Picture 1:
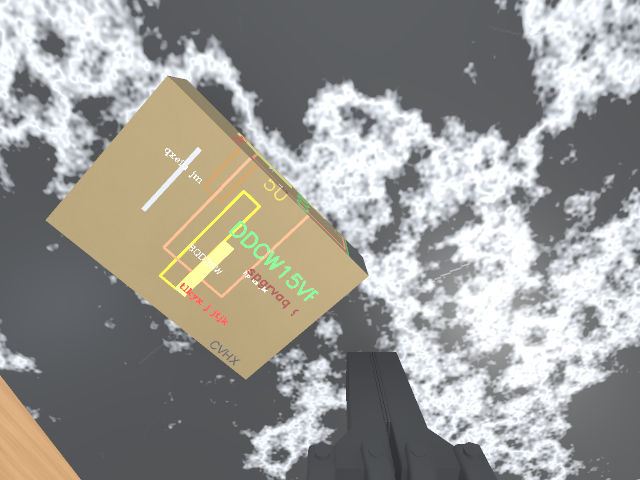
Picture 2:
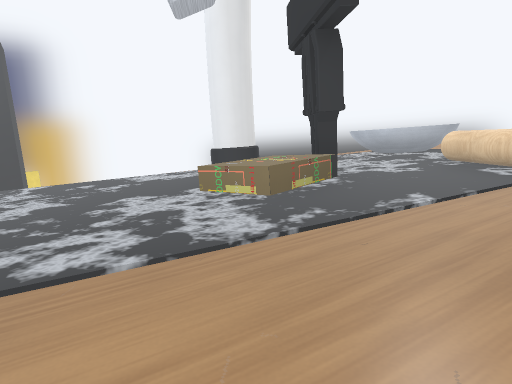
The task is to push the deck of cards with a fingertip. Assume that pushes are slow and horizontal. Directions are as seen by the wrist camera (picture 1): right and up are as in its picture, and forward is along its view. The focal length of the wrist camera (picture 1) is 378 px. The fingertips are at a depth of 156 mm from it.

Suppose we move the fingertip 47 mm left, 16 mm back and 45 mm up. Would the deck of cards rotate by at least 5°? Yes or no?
No
